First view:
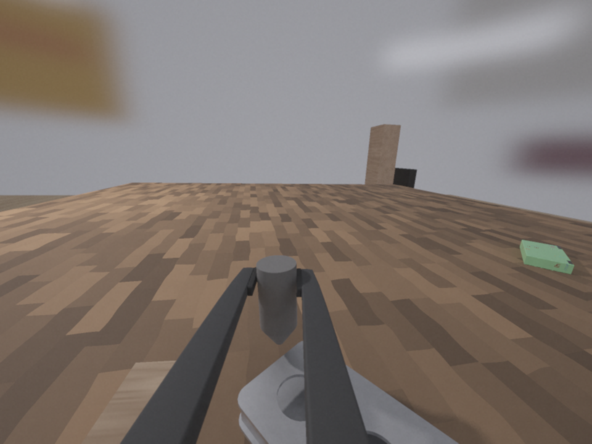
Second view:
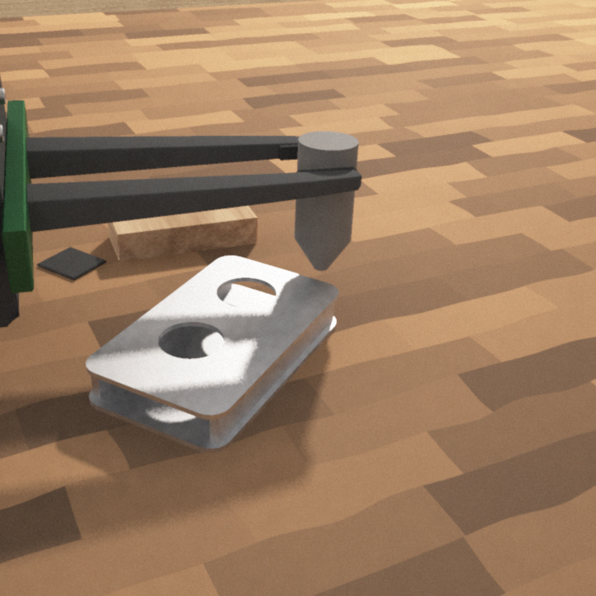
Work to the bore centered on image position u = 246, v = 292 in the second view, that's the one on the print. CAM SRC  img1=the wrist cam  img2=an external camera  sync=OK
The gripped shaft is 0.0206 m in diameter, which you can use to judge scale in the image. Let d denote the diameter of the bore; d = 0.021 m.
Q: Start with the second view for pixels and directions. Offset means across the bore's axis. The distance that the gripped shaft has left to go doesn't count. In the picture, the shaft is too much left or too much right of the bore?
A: Too much right

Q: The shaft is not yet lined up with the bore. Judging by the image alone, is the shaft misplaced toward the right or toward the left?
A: Toward the right

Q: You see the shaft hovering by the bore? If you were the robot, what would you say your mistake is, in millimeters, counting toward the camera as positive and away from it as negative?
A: -19.7 mm

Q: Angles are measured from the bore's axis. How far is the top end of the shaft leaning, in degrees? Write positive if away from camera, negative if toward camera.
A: +2°

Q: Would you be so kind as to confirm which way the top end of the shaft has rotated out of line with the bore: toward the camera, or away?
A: Away

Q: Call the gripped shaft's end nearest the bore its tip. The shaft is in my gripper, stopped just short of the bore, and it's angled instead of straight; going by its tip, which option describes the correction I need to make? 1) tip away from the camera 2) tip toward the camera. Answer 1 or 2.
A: 1
